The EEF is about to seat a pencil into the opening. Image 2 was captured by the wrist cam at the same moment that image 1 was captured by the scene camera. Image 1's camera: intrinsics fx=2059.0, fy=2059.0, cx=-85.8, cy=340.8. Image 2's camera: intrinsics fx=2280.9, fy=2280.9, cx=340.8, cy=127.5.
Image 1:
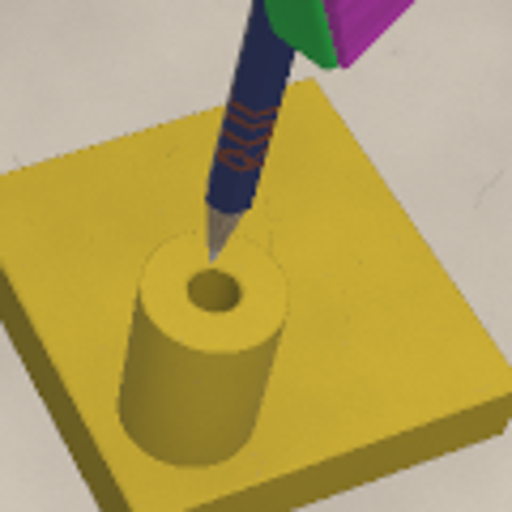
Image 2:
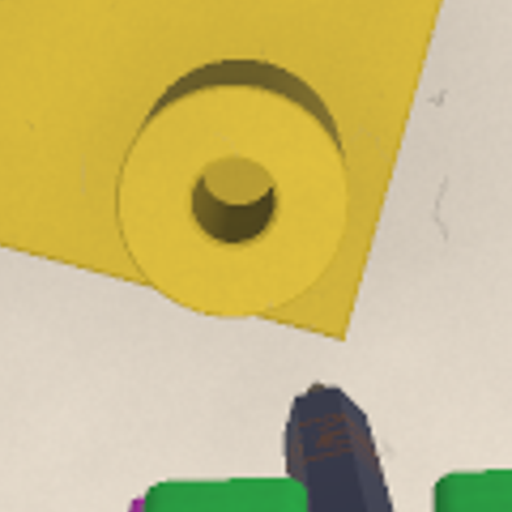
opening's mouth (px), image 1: [214, 288]
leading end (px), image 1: [211, 261]
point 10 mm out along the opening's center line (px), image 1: [223, 249]
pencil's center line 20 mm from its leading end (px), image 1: [234, 173]
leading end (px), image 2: [316, 385]
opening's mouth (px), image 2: [233, 202]
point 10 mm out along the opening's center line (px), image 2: [230, 217]
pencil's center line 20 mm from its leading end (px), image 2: [327, 440]
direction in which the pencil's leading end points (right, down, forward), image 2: [-0.05, -0.11, 0.99]
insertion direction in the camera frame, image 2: [-0.02, -0.11, 0.99]
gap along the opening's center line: 0.0258 m
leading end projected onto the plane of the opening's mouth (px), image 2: [313, 329]
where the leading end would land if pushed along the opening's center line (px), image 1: [188, 364]
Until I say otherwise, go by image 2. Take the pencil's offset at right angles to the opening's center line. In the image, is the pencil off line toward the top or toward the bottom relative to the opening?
Toward the bottom
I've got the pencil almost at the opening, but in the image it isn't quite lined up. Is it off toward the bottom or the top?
bottom
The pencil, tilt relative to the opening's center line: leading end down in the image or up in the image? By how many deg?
0 deg
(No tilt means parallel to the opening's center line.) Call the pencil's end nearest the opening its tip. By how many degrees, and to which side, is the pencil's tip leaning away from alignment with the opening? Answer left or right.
2 degrees, left
